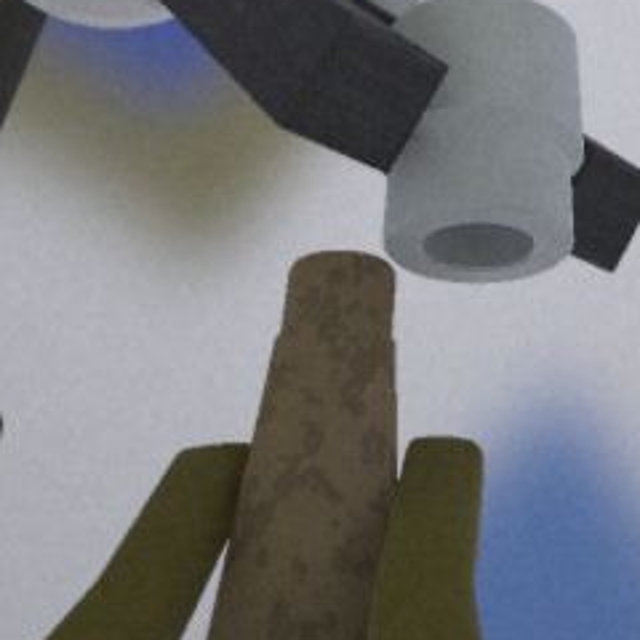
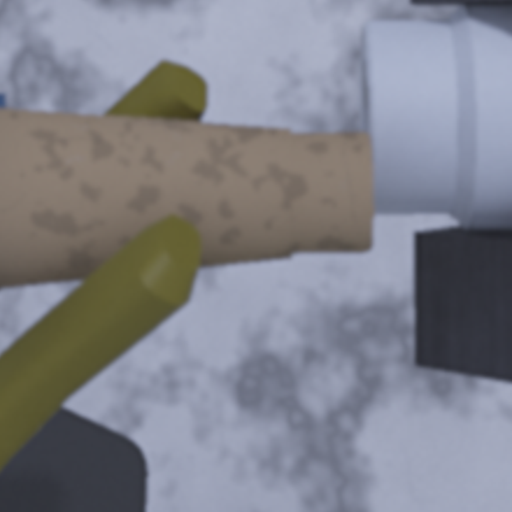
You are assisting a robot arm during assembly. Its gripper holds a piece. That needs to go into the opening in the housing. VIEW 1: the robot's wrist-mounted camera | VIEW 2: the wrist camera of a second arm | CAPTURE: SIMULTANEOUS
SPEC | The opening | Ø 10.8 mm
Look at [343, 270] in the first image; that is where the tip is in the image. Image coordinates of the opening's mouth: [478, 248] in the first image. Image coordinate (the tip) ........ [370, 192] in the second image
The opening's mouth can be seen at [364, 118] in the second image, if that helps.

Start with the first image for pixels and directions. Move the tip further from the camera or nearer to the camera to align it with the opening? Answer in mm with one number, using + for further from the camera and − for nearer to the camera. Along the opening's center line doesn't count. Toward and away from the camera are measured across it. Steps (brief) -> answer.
The first image: tip at [343, 270], opening at [478, 248]
The second image: tip at [370, 192], opening at [364, 118]
Let g be the gap along the axis, d the offset away from the first image's camera, and s the offset to the right in the first image
s ≈ -13.0 mm
In the first image it looks 2.0 mm out along the axis: 0.92 g + 0.38 d + 0.03 s = 2.0
In the second image it looks 6.4 mm across the axis (down is positive): -0.64 d - 0.77 s = 6.4
Solving: g = 0.3 mm, d = 5.6 mm
=> -5.6
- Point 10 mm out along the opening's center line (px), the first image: [477, 359]
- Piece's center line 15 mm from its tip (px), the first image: [325, 440]
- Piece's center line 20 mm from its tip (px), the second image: [139, 195]
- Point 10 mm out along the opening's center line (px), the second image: [259, 119]
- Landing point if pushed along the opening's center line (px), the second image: [372, 191]
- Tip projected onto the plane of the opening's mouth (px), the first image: [343, 268]
